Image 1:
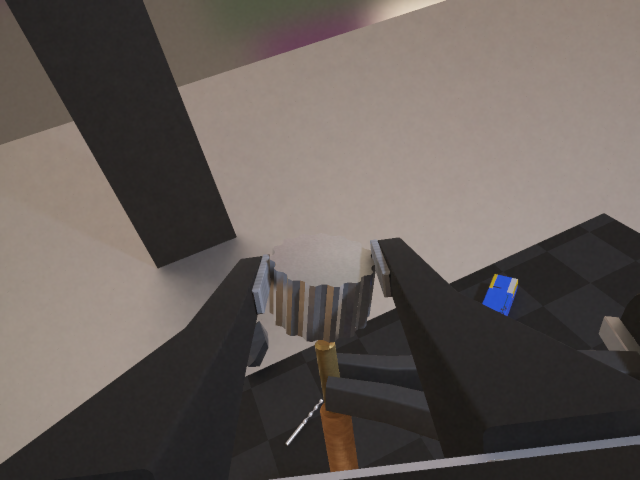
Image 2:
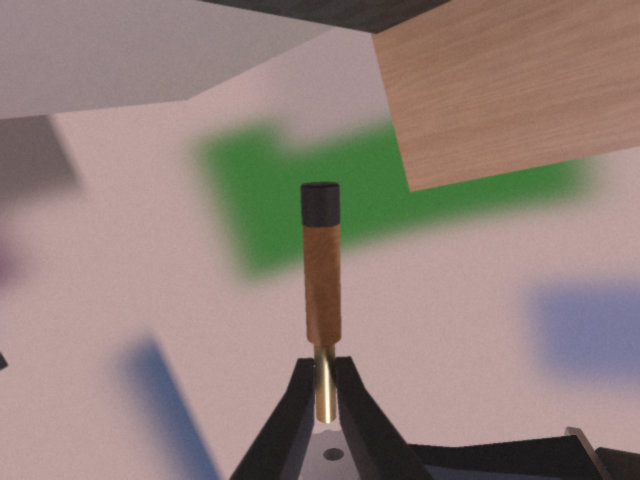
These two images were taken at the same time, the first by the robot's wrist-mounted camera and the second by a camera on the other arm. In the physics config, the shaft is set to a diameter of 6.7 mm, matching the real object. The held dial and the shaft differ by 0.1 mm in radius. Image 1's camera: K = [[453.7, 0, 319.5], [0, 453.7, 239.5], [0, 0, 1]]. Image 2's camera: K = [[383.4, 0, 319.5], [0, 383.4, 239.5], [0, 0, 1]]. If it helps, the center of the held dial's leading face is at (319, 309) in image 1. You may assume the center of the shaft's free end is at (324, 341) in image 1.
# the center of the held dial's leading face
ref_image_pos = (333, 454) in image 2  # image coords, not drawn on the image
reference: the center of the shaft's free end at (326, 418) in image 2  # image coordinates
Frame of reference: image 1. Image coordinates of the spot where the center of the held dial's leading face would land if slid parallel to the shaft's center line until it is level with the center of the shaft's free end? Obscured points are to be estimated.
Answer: (325, 345)
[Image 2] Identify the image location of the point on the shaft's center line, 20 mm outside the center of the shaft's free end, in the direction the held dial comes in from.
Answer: (327, 468)
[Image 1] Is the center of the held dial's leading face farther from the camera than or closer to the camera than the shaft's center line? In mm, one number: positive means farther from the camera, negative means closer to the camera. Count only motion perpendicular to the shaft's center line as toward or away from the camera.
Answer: -2.1
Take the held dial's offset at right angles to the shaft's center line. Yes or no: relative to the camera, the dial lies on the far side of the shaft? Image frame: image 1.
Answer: No
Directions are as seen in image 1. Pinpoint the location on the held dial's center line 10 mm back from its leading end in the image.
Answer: (321, 282)
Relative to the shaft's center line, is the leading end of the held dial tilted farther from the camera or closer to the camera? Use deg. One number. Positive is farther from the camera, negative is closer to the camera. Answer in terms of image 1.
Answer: +5
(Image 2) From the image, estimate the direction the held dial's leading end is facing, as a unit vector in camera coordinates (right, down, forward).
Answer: [-0.07, -1.00, -0.04]
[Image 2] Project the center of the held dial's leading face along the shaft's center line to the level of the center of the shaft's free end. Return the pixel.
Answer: (332, 419)
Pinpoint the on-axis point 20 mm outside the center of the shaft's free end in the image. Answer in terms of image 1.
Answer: (316, 288)
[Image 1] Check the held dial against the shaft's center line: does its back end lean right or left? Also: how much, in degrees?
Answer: 11° right
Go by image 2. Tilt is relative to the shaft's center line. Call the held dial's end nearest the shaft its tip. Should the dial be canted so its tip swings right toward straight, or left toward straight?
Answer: Right
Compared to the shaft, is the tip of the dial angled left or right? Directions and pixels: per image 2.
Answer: Left.
